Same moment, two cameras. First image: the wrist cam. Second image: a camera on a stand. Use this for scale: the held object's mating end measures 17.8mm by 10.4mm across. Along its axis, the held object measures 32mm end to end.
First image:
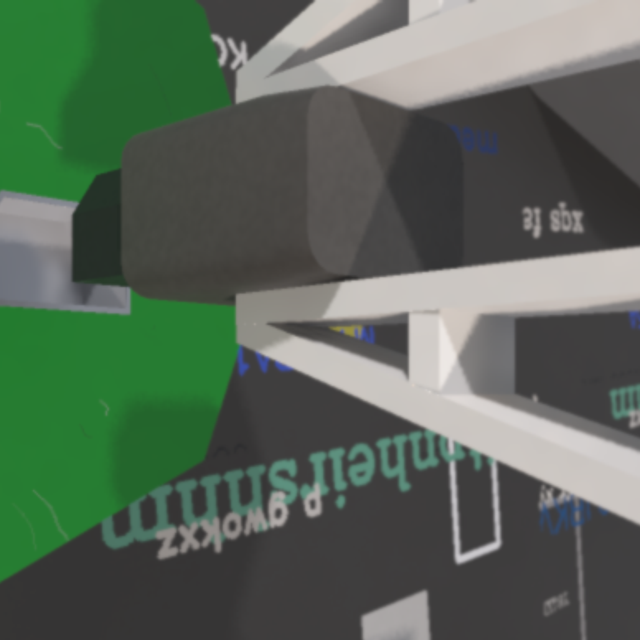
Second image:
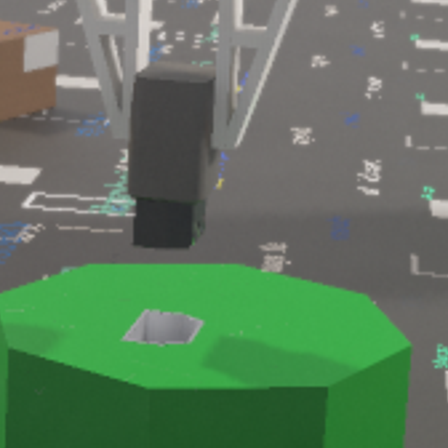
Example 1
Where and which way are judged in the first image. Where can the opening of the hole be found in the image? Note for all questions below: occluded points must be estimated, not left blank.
[56, 254]
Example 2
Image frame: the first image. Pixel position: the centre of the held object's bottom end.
[148, 237]
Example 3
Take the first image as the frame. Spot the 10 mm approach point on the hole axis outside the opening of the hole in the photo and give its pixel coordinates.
[107, 245]
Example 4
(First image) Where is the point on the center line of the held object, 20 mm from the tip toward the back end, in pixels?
[288, 212]
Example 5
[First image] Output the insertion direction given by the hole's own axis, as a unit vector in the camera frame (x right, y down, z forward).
[-0.73, 0.00, 0.69]
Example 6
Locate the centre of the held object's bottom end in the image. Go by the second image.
[170, 237]
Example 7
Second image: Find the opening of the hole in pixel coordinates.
[165, 328]
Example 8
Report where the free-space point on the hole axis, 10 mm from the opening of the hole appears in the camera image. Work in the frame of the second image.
[168, 277]
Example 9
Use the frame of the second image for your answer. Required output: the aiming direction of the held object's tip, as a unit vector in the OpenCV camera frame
[-0.06, 0.98, 0.20]
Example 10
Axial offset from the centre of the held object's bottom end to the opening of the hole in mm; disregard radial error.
17.7 mm
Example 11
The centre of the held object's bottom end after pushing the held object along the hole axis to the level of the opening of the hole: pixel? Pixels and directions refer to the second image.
[165, 327]
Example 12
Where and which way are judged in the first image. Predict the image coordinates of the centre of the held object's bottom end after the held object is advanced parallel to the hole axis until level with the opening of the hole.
[54, 254]
